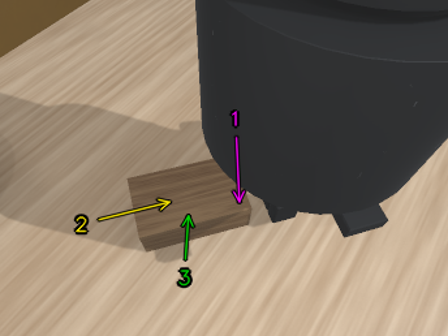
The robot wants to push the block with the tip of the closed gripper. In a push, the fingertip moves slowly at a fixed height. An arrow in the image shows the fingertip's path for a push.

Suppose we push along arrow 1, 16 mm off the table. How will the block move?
It slides, and turns clockwise by about 40° (seen from above).
